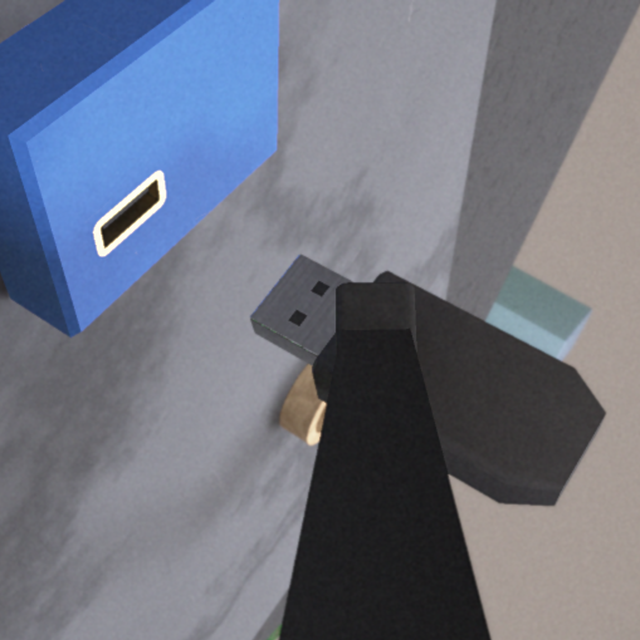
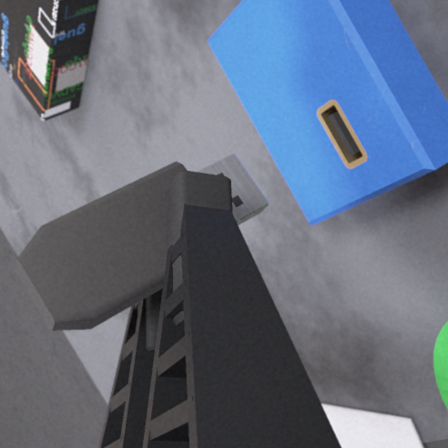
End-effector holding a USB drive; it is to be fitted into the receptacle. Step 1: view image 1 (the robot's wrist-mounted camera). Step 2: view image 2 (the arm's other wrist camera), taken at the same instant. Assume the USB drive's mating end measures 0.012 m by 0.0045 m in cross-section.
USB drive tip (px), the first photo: (276, 292)
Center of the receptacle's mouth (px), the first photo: (130, 213)
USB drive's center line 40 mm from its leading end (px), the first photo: (536, 435)
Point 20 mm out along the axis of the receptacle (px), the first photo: (242, 279)
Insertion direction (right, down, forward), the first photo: [-0.83, -0.50, 0.23]
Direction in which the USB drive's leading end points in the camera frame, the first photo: [-0.84, -0.47, 0.28]
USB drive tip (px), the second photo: (247, 182)
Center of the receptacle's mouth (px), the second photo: (341, 134)
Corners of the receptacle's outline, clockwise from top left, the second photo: (320, 113), (334, 104), (363, 156), (348, 164)
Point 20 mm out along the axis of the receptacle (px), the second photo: (273, 170)
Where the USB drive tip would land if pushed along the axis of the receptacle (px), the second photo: (337, 136)
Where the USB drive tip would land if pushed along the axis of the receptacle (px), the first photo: (130, 206)
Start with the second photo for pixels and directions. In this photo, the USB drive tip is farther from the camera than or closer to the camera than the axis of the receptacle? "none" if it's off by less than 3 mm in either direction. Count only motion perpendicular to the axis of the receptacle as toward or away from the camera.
none
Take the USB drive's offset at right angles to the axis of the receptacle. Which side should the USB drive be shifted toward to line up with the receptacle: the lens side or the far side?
the lens side
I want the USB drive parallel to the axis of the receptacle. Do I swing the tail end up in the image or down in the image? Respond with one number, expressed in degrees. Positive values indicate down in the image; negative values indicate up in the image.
0
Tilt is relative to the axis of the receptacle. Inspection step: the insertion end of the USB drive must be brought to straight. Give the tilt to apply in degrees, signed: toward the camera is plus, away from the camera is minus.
-3°
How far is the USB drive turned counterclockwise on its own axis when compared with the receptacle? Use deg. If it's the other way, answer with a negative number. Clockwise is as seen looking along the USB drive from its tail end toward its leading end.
10
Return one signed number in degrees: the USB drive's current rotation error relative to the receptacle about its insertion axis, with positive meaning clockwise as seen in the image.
-10
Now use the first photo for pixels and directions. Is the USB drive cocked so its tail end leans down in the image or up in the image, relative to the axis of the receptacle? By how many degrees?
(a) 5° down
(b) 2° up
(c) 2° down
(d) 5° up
b
